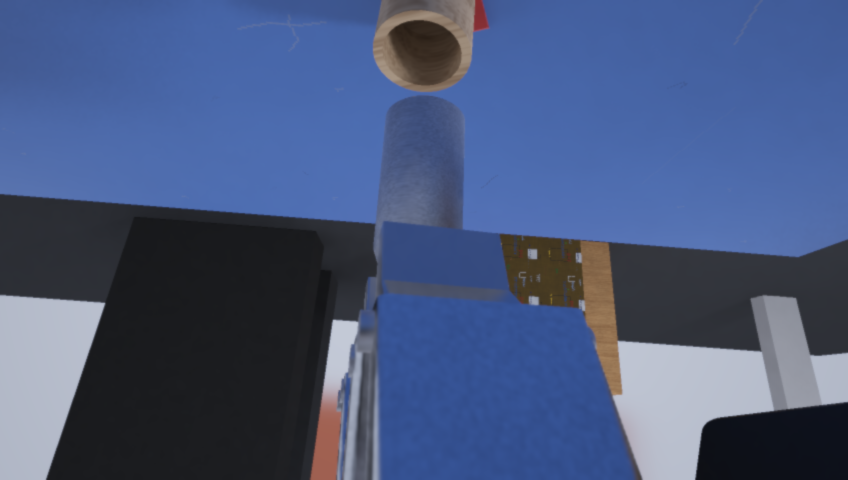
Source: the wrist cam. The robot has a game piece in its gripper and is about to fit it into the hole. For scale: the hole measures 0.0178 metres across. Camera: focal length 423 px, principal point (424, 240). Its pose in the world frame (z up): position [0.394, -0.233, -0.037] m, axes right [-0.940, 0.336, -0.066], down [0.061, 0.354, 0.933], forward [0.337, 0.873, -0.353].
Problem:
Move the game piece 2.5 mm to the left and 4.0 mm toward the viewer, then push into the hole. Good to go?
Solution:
No. Swing the game piece's back end 3 degrees to the left and 5 degrees toward the viewer, pivoting on its leading end. Then make that move, and push it straight in.

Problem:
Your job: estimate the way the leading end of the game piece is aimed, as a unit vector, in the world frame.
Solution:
[0.01, -0.03, -1.00]

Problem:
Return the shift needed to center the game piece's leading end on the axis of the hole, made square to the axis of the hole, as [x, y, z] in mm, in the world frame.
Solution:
[0.6, -4.6, -0.4]

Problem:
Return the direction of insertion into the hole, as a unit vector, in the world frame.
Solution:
[0.00, 0.08, -1.00]

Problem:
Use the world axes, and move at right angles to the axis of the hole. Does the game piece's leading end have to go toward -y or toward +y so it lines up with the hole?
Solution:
-y

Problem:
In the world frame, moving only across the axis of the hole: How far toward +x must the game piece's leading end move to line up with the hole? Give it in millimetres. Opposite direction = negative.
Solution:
0.6
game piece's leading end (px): (425, 119)
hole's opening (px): (422, 55)
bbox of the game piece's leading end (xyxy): [388, 95, 462, 140]
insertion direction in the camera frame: [0.09, -0.90, 0.42]
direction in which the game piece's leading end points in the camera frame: [0.05, -0.94, 0.33]
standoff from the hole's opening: 14.6 mm
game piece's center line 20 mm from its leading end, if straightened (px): (416, 198)
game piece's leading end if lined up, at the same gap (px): (415, 105)
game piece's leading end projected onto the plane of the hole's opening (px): (431, 70)
